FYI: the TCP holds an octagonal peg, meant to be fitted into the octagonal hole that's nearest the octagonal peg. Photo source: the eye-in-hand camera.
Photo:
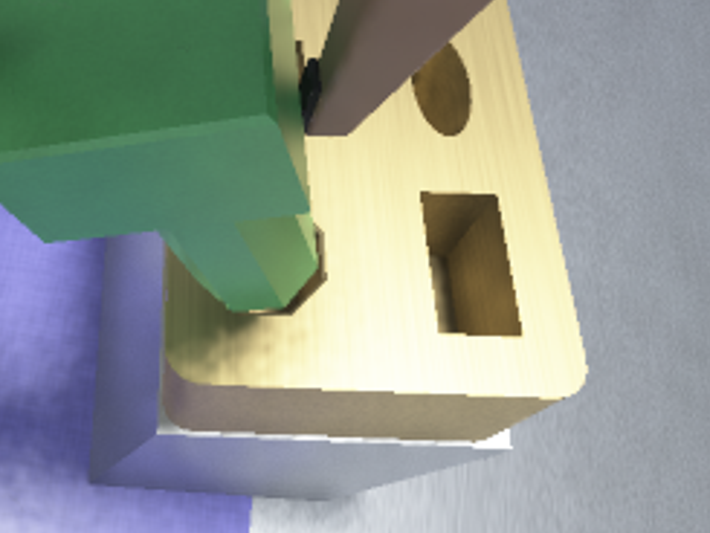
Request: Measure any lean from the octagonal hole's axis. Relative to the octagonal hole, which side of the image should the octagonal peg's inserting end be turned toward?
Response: Left
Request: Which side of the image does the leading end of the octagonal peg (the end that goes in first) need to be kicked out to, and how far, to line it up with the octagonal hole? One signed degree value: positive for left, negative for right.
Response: 16.2°
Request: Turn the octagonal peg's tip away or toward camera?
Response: toward
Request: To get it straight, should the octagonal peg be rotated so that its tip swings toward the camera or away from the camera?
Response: Toward the camera
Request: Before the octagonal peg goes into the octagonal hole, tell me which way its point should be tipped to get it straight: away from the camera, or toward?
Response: Toward
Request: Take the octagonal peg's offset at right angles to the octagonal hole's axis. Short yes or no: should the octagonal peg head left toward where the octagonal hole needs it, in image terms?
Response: No
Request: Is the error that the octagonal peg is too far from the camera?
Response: No
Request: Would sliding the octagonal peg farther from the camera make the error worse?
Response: No
